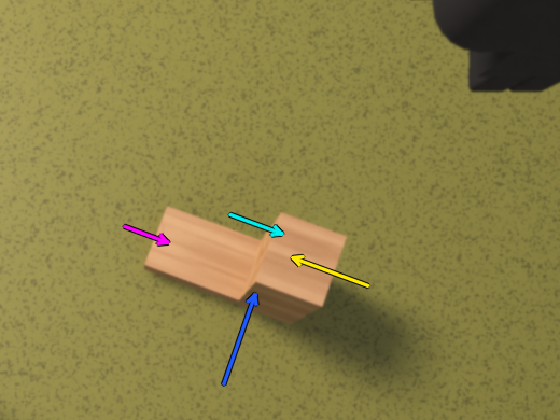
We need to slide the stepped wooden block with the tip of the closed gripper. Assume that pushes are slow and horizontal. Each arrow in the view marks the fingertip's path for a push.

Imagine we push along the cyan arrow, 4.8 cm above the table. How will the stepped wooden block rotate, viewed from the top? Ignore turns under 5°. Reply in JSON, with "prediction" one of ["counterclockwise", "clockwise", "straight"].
{"prediction": "clockwise"}
